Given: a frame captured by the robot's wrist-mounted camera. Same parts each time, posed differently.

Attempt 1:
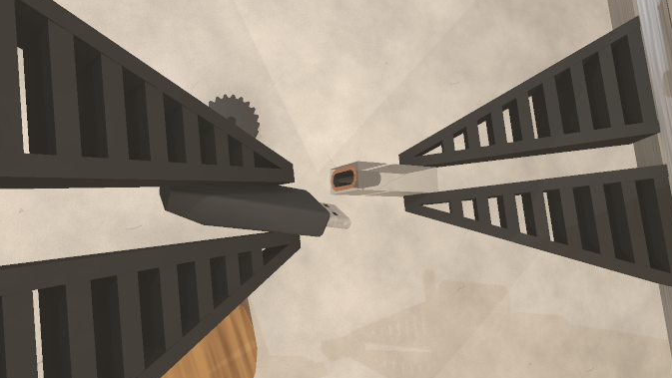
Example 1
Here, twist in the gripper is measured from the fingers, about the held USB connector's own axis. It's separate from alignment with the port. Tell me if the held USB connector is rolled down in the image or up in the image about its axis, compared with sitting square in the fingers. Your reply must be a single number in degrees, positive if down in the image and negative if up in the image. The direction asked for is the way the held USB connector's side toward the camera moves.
32
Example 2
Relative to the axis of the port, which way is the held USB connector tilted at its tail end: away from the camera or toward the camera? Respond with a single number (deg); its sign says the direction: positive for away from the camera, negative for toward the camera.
-7
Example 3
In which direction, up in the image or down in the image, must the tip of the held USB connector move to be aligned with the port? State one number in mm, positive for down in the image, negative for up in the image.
-8.3
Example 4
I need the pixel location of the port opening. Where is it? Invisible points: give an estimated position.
[343, 178]

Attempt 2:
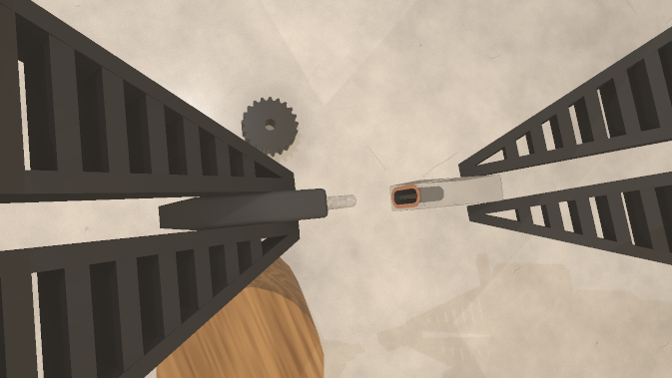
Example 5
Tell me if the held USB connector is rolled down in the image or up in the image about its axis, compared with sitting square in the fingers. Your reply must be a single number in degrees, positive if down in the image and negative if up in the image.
0
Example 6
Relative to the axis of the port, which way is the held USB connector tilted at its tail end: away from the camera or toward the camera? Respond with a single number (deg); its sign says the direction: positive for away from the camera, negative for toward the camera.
0
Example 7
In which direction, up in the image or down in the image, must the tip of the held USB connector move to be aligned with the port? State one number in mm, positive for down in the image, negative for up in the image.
0.0
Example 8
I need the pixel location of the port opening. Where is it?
[405, 196]

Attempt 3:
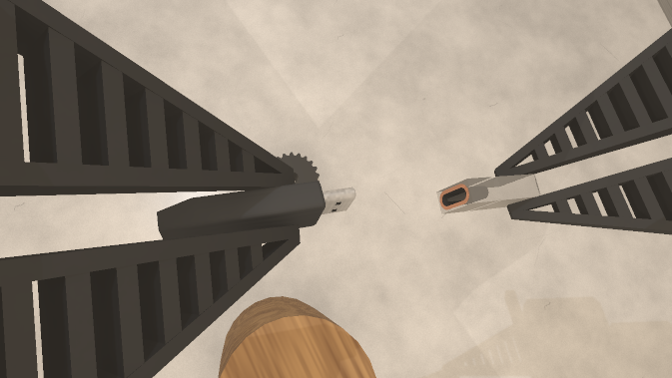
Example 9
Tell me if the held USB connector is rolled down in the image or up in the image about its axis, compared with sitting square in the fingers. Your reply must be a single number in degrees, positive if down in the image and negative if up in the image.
-20
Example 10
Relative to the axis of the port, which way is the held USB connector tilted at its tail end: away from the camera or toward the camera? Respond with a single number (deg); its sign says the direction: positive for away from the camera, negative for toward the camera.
7
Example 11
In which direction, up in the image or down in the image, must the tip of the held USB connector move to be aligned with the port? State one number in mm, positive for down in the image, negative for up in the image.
1.6
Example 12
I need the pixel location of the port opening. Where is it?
[453, 197]

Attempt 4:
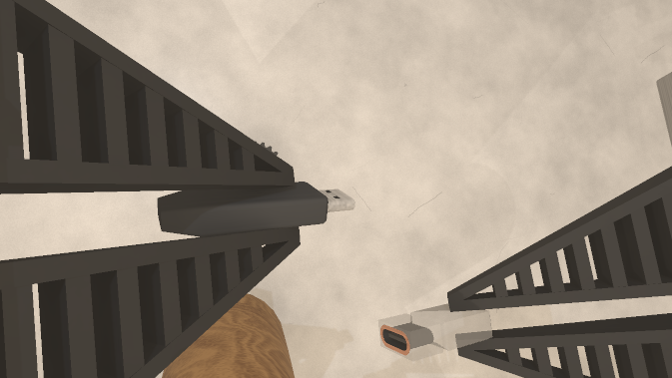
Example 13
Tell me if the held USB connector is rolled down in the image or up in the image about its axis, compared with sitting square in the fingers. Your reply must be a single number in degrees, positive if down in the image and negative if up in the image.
24
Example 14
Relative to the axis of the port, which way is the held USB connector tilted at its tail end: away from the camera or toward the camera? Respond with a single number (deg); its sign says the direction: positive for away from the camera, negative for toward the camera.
-1
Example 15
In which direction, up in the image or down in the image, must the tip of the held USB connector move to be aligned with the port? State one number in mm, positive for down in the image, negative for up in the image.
30.7
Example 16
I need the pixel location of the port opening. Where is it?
[394, 339]

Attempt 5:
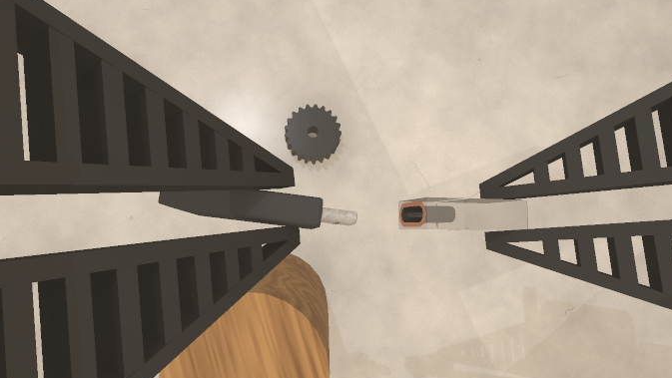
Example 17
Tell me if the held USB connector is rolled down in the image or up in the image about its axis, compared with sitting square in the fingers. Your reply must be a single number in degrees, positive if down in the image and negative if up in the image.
-3
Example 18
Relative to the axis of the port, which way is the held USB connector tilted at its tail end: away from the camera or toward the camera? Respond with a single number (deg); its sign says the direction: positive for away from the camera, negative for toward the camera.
8
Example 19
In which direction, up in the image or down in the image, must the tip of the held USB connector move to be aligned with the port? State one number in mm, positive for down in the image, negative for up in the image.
-1.1
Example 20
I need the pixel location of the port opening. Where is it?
[411, 214]

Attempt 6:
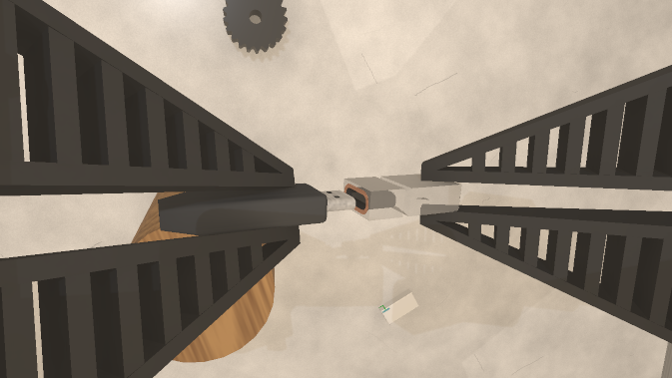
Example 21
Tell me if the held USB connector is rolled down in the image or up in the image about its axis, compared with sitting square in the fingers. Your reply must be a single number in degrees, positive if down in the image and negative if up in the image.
19
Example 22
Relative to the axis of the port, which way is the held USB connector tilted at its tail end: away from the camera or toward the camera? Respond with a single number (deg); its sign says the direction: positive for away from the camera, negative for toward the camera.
0
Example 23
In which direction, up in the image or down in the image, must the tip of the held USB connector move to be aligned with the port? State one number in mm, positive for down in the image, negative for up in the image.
0.0
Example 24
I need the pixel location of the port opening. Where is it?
[355, 198]

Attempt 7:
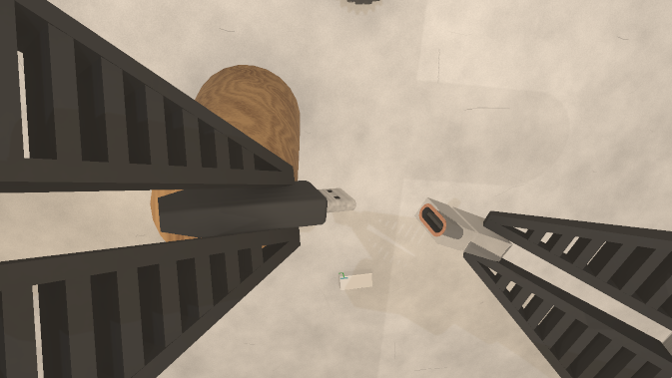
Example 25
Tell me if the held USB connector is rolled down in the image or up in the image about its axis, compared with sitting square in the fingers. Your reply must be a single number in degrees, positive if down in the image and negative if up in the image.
26
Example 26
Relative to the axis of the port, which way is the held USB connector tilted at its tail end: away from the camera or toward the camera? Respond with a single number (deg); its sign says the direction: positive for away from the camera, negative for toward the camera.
2
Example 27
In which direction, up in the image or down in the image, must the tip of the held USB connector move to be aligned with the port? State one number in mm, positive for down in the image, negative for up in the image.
-1.6
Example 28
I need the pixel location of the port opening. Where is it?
[432, 219]

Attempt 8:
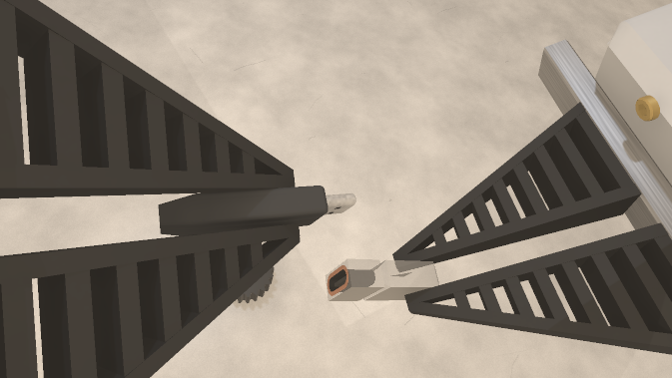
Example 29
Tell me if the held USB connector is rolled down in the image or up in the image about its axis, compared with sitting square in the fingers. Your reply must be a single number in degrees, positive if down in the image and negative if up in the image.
-13
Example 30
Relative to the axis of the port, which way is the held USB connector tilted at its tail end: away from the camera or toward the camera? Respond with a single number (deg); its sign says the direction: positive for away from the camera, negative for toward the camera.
1
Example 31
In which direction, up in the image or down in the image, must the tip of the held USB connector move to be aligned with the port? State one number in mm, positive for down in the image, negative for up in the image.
16.6
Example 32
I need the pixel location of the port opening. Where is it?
[337, 280]
